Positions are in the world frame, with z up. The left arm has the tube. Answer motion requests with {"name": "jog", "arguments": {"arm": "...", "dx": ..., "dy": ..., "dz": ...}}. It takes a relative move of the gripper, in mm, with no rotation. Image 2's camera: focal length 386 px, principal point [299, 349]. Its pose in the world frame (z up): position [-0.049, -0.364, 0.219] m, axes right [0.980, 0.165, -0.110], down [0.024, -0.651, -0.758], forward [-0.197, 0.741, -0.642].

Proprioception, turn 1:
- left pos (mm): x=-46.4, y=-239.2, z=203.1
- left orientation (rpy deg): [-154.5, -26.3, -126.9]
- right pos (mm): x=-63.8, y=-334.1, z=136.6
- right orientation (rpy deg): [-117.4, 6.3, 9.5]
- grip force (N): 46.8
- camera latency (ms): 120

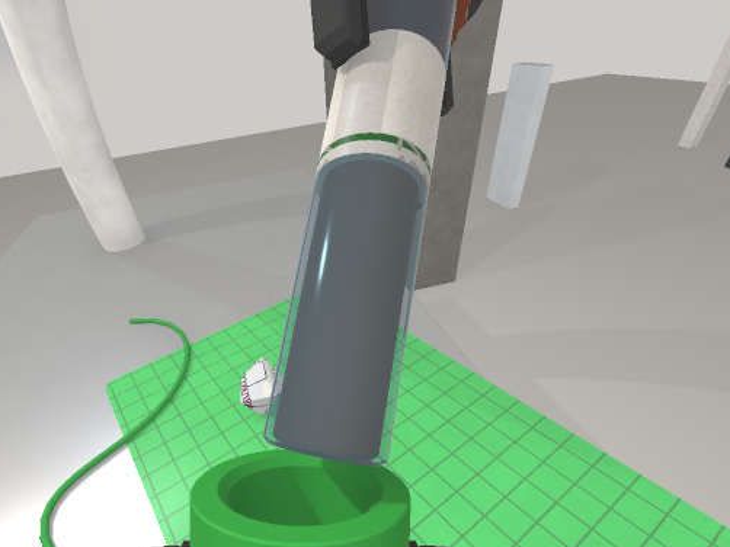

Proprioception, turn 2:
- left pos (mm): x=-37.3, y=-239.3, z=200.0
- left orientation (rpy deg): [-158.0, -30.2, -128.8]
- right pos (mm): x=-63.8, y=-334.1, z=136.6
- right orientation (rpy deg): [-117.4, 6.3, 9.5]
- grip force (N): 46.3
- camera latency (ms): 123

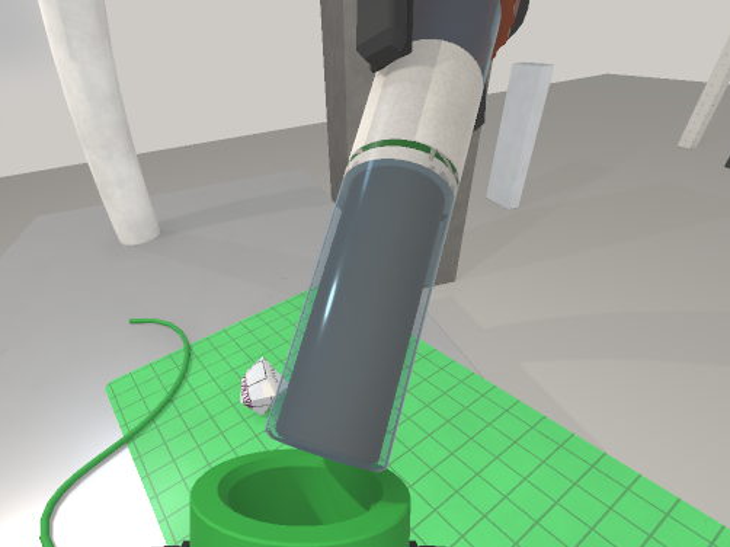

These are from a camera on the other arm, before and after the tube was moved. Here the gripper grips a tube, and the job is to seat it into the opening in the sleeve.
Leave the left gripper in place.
{"name": "jog", "arguments": {"arm": "left", "dx": 0.0, "dy": 0.0, "dz": 0.0}}
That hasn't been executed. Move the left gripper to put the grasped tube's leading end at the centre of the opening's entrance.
{"name": "jog", "arguments": {"arm": "left", "dx": -4.3, "dy": -5.7, "dz": -2.8}}
